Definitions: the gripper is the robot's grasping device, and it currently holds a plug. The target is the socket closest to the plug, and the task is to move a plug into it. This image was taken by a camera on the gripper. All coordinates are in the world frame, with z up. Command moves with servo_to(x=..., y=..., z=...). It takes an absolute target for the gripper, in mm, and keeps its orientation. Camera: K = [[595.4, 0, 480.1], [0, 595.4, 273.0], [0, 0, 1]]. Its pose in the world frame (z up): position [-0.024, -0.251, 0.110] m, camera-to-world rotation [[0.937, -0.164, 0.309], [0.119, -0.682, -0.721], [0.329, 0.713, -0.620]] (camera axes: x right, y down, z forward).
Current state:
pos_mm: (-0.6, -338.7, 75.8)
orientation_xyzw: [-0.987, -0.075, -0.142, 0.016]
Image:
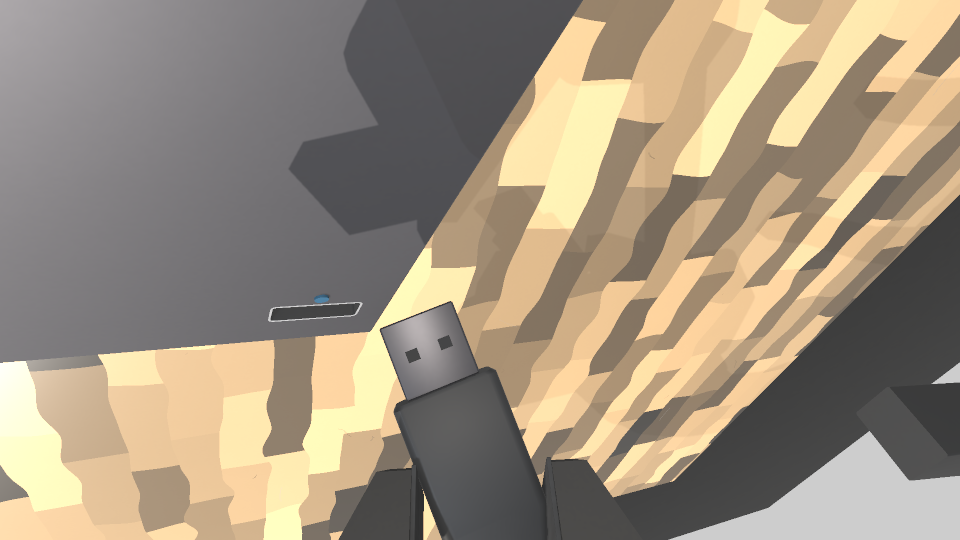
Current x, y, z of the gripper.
(-0.6, -338.7, 75.8)
